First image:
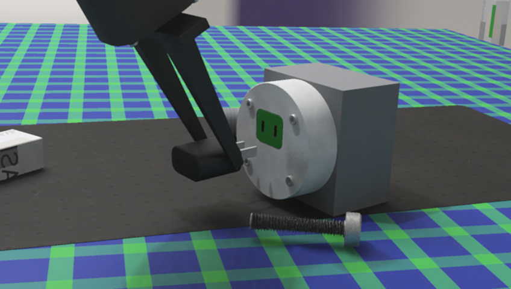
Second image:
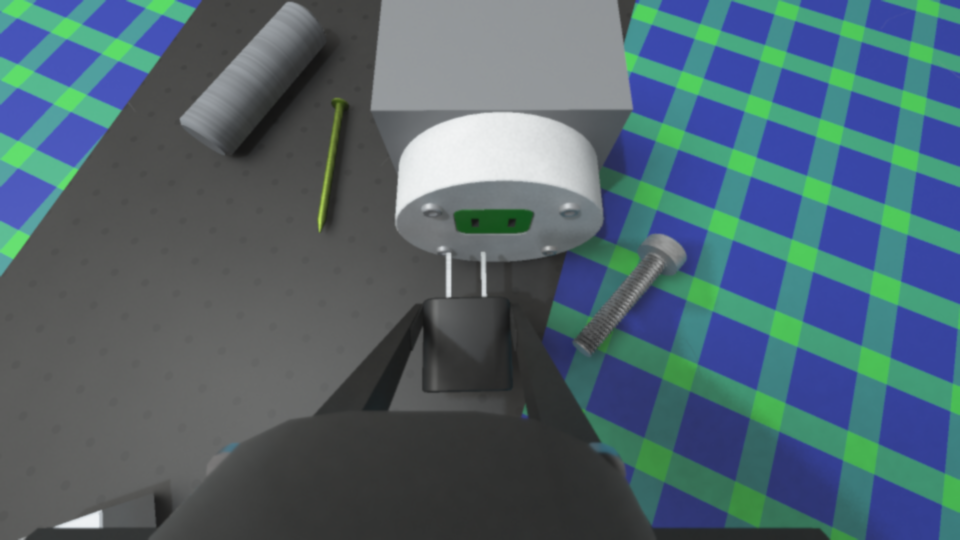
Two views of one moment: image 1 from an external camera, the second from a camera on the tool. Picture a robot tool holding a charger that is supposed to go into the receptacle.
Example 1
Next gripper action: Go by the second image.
Move the charger 0.0098 m to the right and 0.0146 m toward the viewer. Then slide it straight in.

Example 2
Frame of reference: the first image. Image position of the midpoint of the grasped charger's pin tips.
[250, 148]

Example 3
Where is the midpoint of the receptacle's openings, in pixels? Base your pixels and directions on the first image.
[269, 128]

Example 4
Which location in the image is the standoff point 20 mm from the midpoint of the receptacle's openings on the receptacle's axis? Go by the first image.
[243, 133]

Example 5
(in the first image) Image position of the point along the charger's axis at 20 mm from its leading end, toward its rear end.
[224, 154]

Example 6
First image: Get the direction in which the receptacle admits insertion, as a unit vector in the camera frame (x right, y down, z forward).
[0.79, -0.14, 0.59]

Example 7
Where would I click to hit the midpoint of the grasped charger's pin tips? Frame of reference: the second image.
[466, 253]

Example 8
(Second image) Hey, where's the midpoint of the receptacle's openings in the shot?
[493, 222]

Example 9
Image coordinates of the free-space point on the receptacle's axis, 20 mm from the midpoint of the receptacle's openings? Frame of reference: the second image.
[494, 278]

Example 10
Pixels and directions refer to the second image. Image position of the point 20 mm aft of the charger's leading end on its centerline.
[466, 306]

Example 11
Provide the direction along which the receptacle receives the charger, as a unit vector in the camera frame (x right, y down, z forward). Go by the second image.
[0.00, -0.95, 0.30]

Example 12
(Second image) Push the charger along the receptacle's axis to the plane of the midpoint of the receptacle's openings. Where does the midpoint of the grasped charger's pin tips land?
[466, 238]

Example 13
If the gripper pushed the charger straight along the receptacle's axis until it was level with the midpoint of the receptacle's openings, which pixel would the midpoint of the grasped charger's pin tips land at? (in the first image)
[258, 146]

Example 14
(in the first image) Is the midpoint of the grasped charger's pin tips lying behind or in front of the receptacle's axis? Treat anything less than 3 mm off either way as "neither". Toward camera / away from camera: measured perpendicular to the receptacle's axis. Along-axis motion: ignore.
behind

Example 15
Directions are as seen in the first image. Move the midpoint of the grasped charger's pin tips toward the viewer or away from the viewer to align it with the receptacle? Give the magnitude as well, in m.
0.0144 m toward

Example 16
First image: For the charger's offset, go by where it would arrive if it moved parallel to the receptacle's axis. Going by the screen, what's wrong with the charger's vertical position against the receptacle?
It's low

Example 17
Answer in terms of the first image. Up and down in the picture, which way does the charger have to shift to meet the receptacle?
Up
